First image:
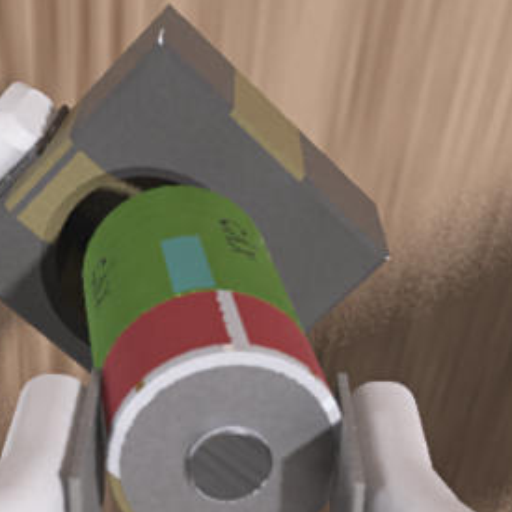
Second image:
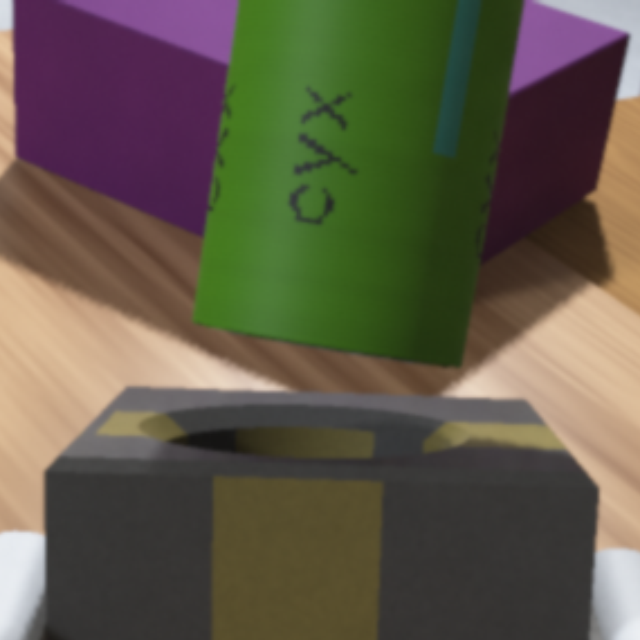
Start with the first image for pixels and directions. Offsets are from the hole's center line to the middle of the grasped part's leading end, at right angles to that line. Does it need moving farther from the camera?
Yes.

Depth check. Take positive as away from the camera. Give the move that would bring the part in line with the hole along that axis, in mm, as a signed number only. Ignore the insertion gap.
+3.0

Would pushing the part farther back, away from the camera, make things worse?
No

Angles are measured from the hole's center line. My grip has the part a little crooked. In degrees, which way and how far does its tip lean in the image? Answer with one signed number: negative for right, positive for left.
9°

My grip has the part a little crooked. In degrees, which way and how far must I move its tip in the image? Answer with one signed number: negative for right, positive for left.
-9°

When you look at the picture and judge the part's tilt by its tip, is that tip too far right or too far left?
The tip is too far left.

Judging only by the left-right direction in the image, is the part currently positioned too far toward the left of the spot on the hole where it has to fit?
No

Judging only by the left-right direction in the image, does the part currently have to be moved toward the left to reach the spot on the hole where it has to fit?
Yes

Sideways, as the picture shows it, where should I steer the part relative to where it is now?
Further left
